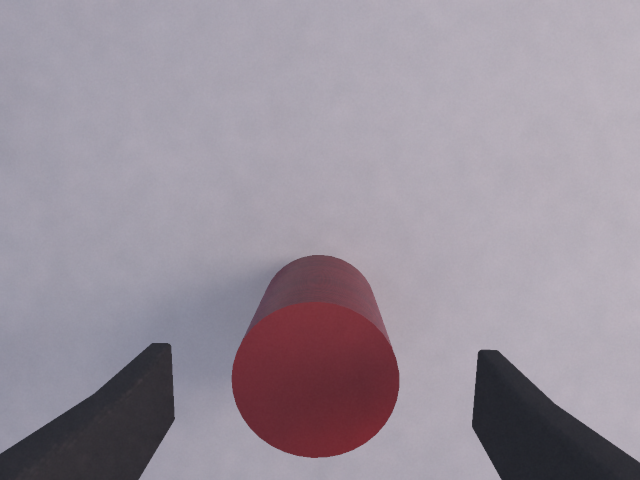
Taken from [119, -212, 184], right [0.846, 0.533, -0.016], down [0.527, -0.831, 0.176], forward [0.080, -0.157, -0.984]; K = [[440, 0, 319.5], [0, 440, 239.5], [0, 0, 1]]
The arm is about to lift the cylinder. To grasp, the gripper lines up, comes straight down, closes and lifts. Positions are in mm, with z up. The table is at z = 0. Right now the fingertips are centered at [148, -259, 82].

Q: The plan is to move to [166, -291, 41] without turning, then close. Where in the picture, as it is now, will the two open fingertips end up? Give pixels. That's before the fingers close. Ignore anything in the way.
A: [212, 419] and [425, 424]

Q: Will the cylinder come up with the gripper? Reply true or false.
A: false

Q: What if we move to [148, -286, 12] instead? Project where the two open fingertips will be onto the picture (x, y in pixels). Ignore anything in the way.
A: [199, 350] and [381, 354]

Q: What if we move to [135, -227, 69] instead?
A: [204, 239] and [490, 244]

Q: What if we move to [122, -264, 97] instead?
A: [33, 374] and [385, 382]

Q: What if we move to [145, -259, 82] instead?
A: [161, 376] and [463, 382]
